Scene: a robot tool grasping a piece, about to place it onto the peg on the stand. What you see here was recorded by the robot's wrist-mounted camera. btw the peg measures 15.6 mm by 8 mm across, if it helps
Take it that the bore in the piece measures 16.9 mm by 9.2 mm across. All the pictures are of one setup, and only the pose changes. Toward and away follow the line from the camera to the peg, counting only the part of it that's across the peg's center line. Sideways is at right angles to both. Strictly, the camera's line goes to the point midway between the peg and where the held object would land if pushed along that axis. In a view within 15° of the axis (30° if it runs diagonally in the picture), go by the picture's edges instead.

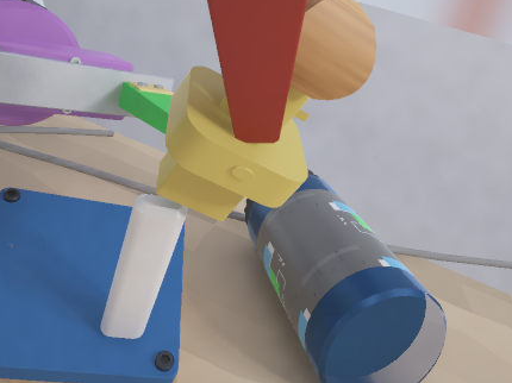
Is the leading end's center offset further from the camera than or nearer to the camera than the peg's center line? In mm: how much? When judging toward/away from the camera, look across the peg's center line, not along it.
2.0 mm further

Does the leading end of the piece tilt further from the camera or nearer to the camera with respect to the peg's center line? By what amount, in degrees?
5° nearer

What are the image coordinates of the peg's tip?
(162, 201)

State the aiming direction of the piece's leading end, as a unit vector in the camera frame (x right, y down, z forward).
[-0.57, 0.70, 0.43]

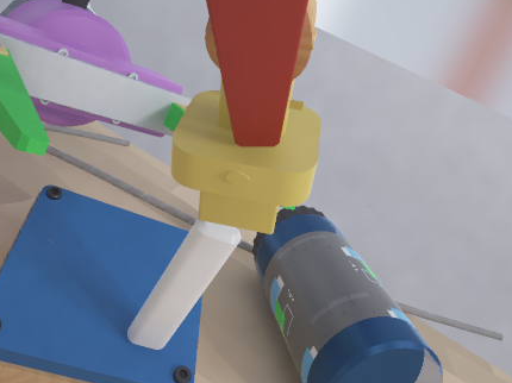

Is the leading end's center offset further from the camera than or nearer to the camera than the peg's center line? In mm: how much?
5.4 mm nearer

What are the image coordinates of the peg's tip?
(221, 226)

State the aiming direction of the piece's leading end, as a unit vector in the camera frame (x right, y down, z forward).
[-0.12, 0.86, 0.50]

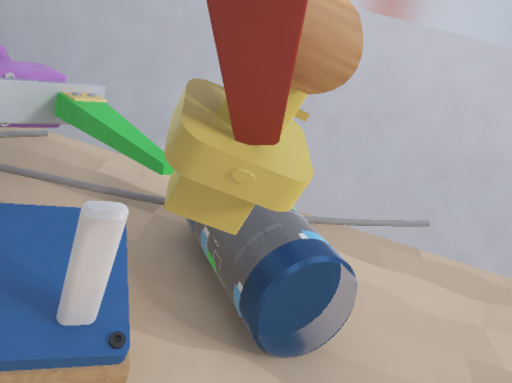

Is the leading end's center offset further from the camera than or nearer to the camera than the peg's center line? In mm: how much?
17.2 mm nearer

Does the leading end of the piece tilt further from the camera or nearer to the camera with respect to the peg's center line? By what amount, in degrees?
7° nearer

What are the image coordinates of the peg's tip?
(106, 206)

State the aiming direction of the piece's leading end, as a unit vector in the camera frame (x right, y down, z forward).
[-0.46, 0.79, 0.40]

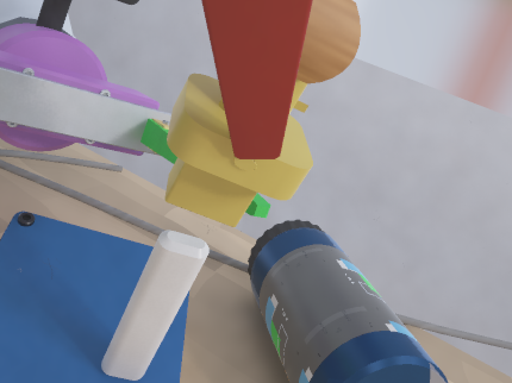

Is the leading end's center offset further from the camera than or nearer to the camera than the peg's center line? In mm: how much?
3.5 mm further

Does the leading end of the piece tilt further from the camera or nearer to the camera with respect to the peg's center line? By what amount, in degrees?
7° nearer

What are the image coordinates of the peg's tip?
(186, 239)

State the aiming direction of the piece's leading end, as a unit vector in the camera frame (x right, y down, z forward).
[-0.47, 0.81, 0.35]

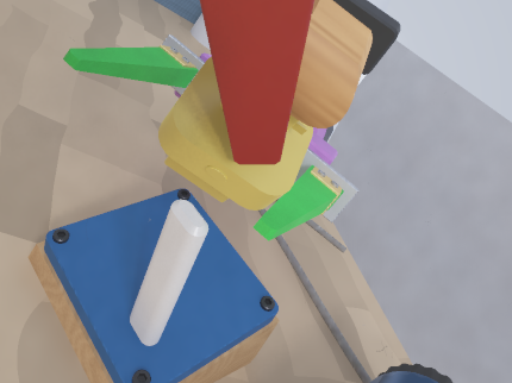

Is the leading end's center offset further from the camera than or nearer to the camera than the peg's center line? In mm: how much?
4.1 mm further

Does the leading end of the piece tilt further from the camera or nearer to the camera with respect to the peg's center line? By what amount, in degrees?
16° further

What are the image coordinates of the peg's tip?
(191, 213)

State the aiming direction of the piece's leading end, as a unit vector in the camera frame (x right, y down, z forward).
[-0.49, 0.50, 0.72]

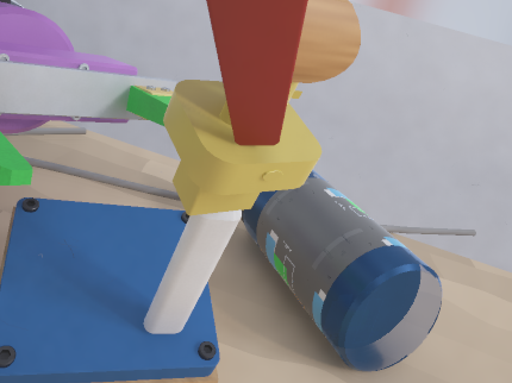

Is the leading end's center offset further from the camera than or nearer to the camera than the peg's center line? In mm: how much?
4.6 mm nearer

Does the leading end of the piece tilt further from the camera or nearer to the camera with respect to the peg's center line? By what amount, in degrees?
1° nearer

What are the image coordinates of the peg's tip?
(220, 205)

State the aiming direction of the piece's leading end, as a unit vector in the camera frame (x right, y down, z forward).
[-0.38, 0.77, 0.51]

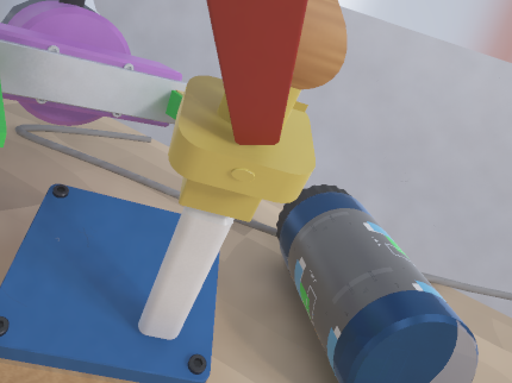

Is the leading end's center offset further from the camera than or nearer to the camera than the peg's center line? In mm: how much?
0.0 mm

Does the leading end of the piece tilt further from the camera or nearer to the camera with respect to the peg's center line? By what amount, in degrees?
0°

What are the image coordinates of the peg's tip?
(211, 207)

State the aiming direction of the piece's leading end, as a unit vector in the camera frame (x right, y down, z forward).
[-0.34, 0.77, 0.53]

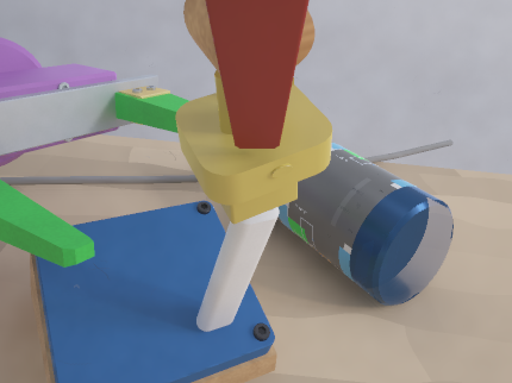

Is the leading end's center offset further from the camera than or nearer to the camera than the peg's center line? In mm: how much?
2.2 mm nearer

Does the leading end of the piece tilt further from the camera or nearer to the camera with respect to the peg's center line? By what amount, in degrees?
5° further

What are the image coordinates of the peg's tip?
(258, 207)

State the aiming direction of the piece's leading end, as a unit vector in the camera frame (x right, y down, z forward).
[0.04, 0.79, 0.61]
